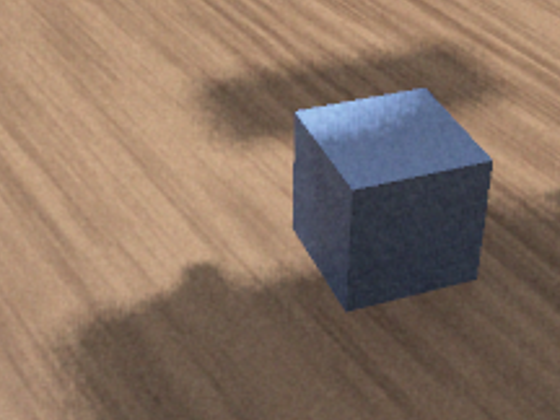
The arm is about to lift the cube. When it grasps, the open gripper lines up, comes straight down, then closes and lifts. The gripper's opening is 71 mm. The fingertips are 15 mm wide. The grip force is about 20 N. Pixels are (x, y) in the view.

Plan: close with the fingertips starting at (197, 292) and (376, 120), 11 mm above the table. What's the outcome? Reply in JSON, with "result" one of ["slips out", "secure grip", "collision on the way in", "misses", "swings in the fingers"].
{"result": "slips out"}
